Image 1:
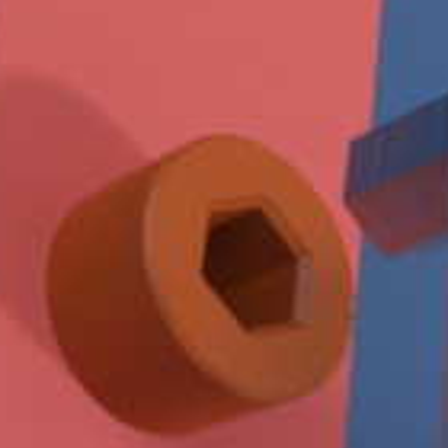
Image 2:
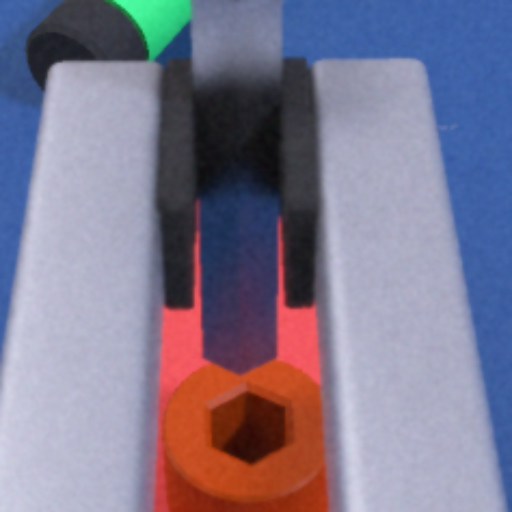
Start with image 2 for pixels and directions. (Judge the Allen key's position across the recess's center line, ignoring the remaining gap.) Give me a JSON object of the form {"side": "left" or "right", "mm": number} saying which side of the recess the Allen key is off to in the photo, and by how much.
{"side": "left", "mm": 1}
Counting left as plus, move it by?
-1 mm
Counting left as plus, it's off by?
1 mm
